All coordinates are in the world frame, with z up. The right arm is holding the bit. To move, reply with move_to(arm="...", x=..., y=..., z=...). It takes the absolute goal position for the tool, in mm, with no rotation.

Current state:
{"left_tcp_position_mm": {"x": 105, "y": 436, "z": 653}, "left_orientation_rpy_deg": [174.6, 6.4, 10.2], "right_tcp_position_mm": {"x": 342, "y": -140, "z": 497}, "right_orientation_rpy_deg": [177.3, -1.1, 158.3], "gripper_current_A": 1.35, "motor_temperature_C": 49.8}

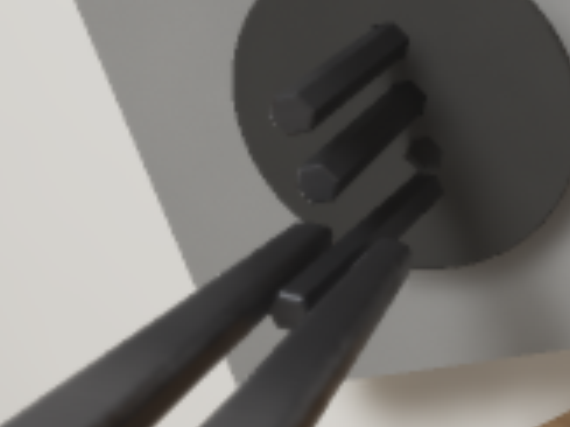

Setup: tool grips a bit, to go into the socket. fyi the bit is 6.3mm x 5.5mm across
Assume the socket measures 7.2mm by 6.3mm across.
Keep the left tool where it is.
move_to(arm="left", x=105, y=436, z=653)
